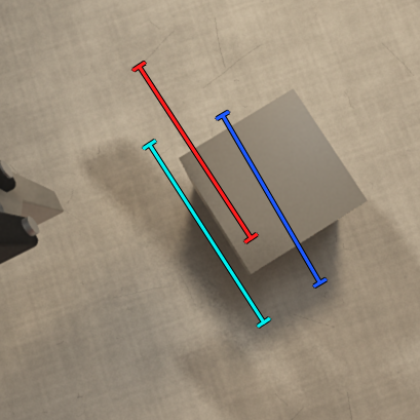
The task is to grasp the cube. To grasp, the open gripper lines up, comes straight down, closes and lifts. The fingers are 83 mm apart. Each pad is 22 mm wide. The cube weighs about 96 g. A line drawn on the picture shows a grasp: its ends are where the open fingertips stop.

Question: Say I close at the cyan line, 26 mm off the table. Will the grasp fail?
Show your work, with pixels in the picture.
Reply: Open fingertips: (149, 144) and (263, 322)
Way in: clear.
The fingers overlap it by 22 mm from their tips.
Width at the pads: 47 mm
Once gripped, the pads press on it head-on.
Weight: about 96 g
Center of mass: (268, 192), 23 mm horizontally from the middle of where it's gripped
The pads can hold that.
Answer: No
